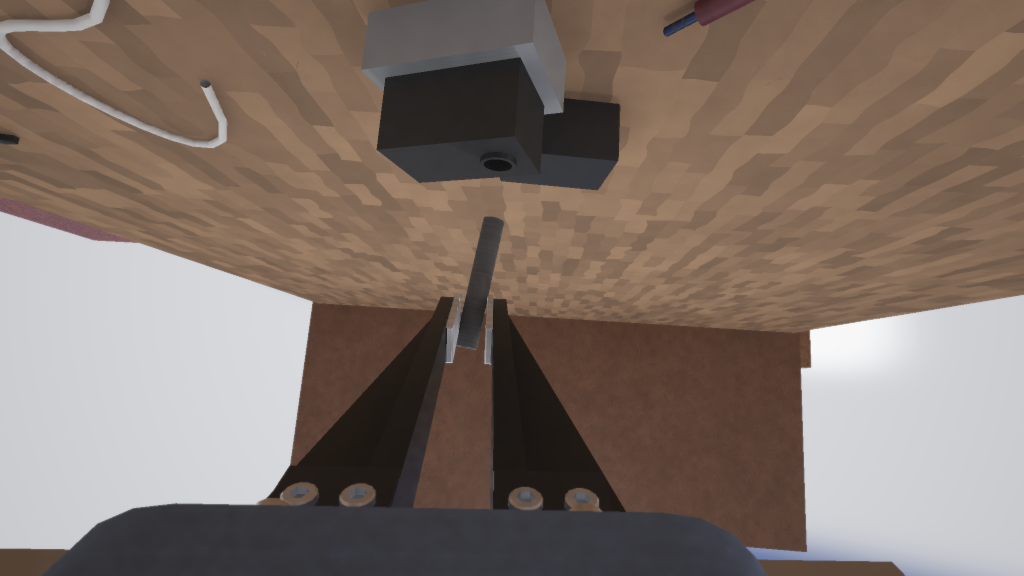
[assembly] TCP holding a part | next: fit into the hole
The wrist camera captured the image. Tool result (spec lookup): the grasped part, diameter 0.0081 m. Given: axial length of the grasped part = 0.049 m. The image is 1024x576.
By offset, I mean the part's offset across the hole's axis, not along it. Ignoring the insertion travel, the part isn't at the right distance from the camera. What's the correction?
Bring it closer to the camera.
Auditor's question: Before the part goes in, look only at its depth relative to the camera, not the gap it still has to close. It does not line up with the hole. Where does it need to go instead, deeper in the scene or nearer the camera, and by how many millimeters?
Nearer the camera, 4.1 mm
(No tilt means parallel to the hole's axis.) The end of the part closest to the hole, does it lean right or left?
It leans right.
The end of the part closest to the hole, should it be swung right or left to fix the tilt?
It should be swung left.
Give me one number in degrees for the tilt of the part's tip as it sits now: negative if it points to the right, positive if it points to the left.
-8°
